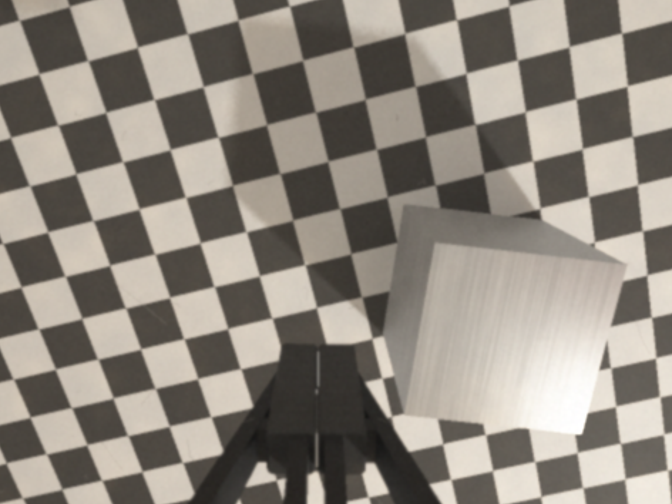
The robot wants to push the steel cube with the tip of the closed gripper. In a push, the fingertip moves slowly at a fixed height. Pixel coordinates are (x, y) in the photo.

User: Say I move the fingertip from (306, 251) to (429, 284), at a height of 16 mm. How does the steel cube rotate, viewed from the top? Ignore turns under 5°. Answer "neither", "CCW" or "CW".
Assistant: neither
